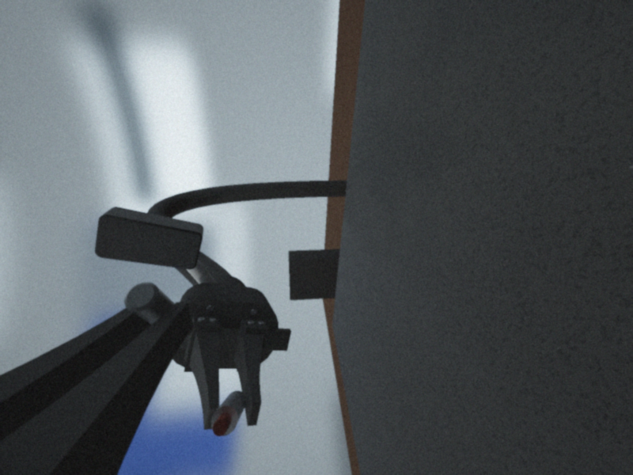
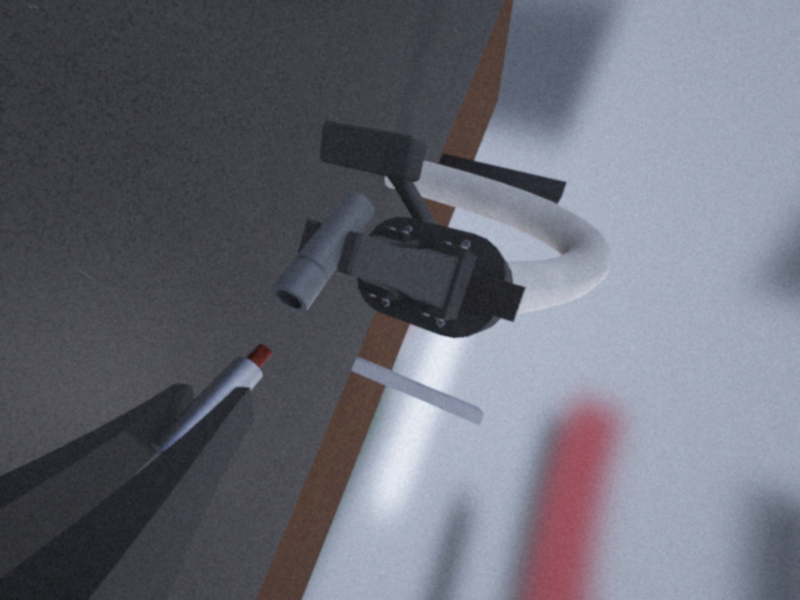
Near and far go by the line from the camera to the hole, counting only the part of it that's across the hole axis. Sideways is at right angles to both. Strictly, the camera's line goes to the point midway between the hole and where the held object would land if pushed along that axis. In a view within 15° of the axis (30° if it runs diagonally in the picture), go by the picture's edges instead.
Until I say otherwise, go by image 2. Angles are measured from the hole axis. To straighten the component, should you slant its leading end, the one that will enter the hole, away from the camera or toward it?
toward

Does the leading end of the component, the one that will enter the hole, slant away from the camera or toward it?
away

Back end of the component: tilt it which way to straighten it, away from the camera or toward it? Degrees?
Away from the camera, 12°

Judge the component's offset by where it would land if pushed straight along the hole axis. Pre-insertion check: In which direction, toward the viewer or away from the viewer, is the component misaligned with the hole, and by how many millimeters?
Away from the viewer, 46.3 mm

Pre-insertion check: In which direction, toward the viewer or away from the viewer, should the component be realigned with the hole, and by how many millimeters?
Toward the viewer, 46.3 mm

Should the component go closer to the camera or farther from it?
Closer

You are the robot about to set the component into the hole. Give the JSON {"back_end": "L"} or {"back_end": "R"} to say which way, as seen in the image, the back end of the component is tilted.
{"back_end": "L"}

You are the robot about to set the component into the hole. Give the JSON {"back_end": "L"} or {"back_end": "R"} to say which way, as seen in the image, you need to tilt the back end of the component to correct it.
{"back_end": "R"}

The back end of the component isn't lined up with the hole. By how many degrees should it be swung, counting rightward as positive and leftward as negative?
+6°
